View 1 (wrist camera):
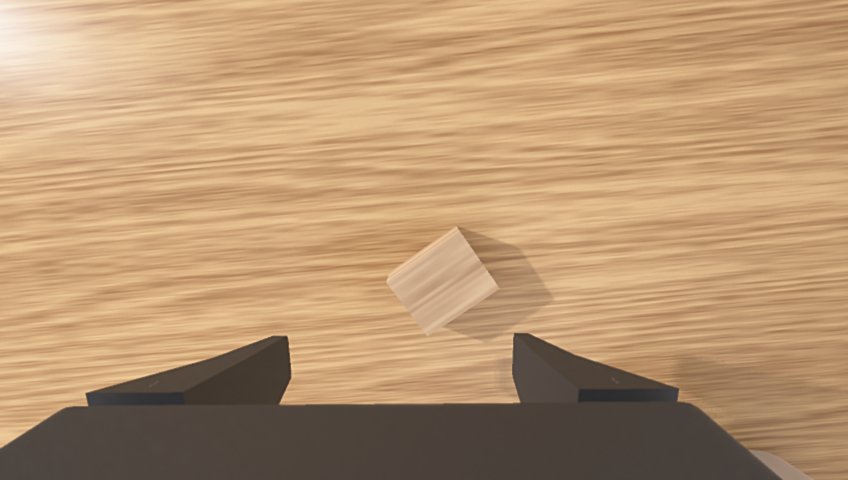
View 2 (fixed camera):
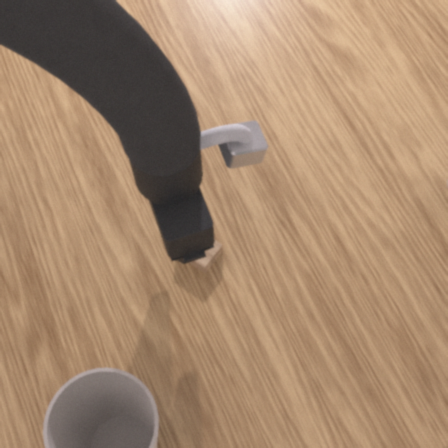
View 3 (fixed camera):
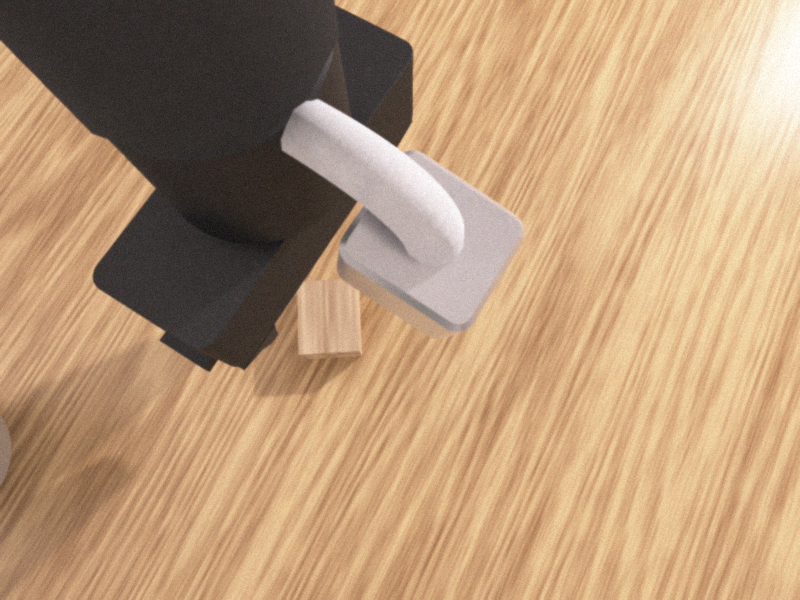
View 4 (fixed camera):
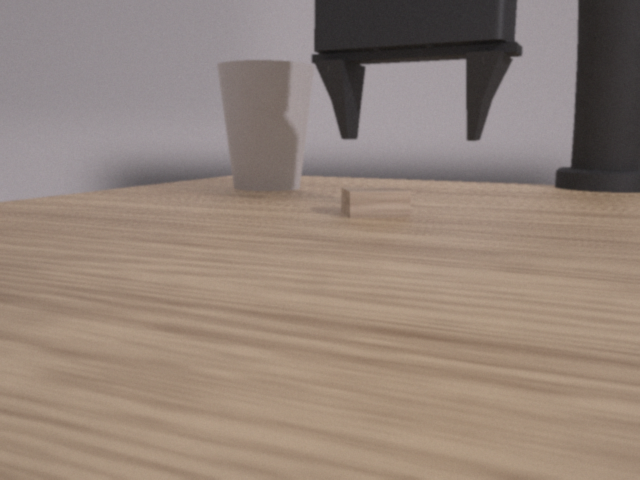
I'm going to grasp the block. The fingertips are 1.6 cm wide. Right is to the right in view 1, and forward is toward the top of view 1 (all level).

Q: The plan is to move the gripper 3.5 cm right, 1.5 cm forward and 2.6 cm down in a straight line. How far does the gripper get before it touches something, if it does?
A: All the way
